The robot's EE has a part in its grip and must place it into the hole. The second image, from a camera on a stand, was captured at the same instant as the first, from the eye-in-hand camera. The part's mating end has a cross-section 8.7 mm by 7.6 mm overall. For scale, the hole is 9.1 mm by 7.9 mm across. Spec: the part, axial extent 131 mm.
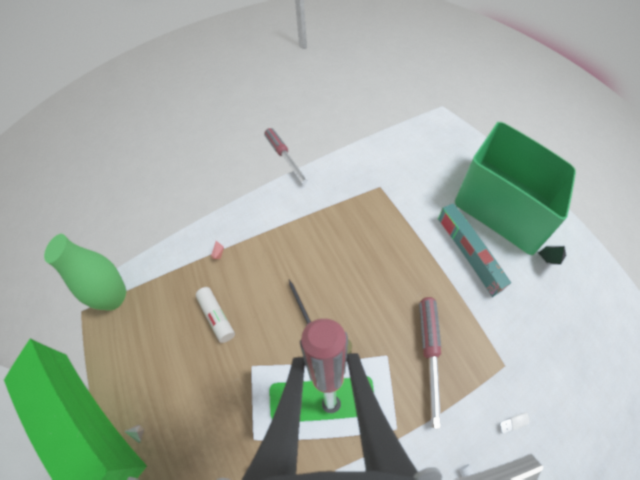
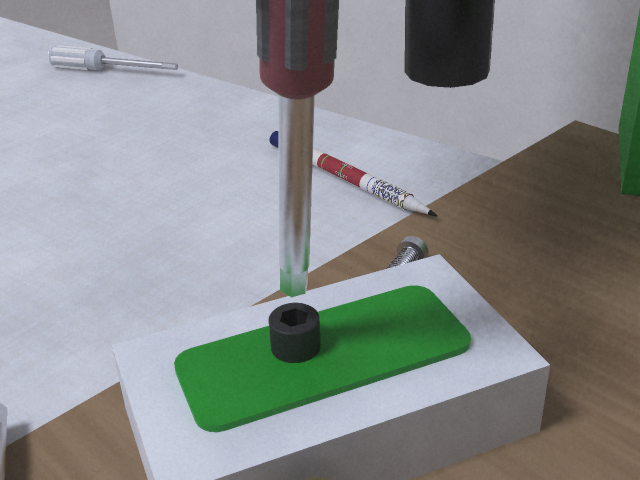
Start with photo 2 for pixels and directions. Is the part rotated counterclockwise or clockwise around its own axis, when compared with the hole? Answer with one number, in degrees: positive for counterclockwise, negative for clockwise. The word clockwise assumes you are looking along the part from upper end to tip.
-1
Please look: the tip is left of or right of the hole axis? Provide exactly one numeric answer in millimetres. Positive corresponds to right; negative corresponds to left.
0.6
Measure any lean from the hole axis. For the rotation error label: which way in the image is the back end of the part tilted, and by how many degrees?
Right, 3°
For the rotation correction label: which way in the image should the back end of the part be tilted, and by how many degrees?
Left, 3°
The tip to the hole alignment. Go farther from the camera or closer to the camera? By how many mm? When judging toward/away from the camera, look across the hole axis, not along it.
0.2 mm closer
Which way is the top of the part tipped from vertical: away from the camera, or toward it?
toward
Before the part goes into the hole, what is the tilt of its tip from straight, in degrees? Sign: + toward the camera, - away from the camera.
-9°
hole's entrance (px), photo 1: (331, 404)
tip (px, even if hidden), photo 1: (330, 403)
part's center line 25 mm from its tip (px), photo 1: (329, 396)
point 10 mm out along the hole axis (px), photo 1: (331, 403)
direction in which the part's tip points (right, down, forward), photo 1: [0.05, 0.68, 0.73]
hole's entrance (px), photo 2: (293, 317)
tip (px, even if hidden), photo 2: (293, 288)
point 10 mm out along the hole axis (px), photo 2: (292, 290)
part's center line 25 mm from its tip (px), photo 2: (294, 224)
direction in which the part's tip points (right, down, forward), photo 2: [-0.03, 0.74, 0.67]
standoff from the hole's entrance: 10.7 mm
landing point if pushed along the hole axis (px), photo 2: (295, 316)
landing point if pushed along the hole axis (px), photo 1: (330, 404)
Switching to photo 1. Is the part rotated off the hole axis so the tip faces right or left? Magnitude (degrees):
1° right
